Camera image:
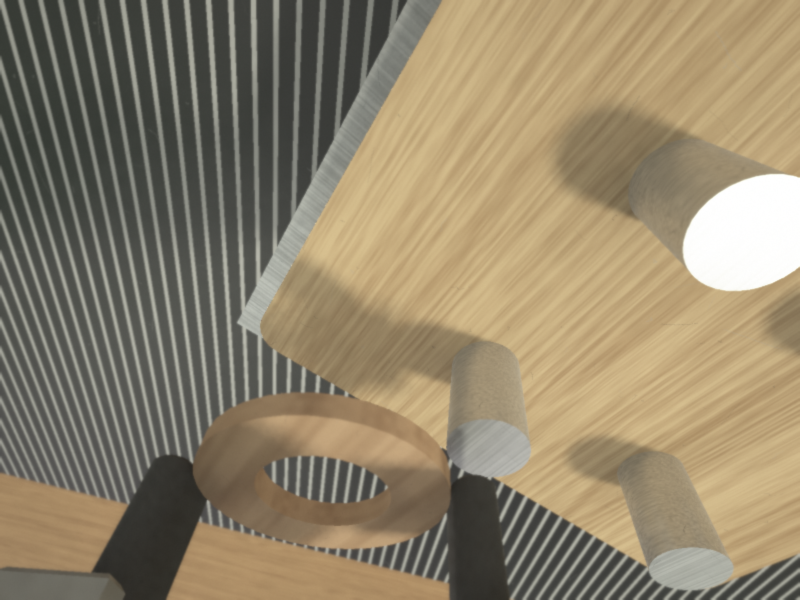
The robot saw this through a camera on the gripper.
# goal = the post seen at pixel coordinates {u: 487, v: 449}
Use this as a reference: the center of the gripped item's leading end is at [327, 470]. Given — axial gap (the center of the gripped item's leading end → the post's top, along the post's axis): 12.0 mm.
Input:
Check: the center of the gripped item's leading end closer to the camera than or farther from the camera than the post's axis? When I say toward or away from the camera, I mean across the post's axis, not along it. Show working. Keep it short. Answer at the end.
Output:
Leading end at [327, 470], post at [487, 449]
Gap along the axis ≈ 12.0 mm
Pushed straight on, it lands at [340, 433]
Its miss has a component of 11.4 px farther from the camera
Scale that way ≈ 2.6 px/mm
Offset = 11.4 / 2.6 = 4.4 mm
Final answer: farther
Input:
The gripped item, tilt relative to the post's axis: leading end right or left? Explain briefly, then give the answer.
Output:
Leading end at [327, 470]
10 mm back along its center line: [319, 511]
If it were straight, that would be at [314, 507]
The difference has a component of 4.7 px right
At about 4.33 px/mm, that's 4.7 / 4.33 = 1.1 mm
Its back end leans asin(1.1 / 10) = 6° that way, so its leading end points left
Final answer: left
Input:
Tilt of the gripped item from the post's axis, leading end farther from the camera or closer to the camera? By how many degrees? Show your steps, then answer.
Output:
Leading end at [327, 470]
10 mm back along its center line: [319, 511]
If it were straight, that would be at [314, 507]
The difference has a component of 3.3 px farther from the camera
At about 2.63 px/mm, that's 3.3 / 2.63 = 1.3 mm
Its back end leans asin(1.3 / 10) = 7° that way, so its leading end points closer to the camera
Final answer: closer, 7 deg
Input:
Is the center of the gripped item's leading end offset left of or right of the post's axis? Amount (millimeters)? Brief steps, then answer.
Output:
Leading end at [327, 470], post at [487, 449]
Gap along the axis ≈ 12.0 mm
Pushed straight on, it lands at [340, 433]
Its miss has a component of 147.9 px left
Scale that way ≈ 3.79 px/mm
Offset = 147.9 / 3.79 = 39.0 mm
Final answer: left, 39.0 mm
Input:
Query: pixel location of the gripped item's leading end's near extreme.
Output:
[325, 392]
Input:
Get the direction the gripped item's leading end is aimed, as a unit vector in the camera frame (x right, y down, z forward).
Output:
[0.05, -0.62, 0.79]
